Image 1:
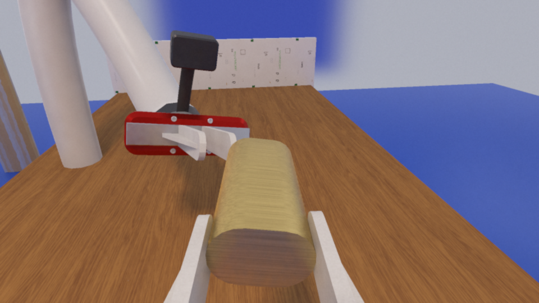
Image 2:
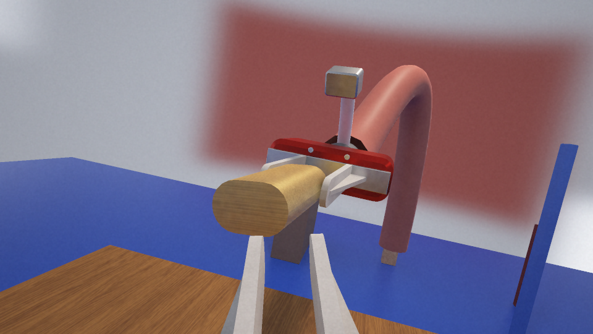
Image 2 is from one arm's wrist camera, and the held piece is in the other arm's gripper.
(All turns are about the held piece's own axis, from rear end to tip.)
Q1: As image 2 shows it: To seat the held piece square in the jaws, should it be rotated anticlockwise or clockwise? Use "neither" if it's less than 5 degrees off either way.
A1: clockwise

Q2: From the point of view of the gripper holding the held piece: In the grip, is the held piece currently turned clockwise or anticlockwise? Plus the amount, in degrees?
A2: clockwise, 7.8 degrees

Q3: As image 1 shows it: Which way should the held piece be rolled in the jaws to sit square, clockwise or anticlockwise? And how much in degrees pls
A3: anticlockwise, 7.8 degrees
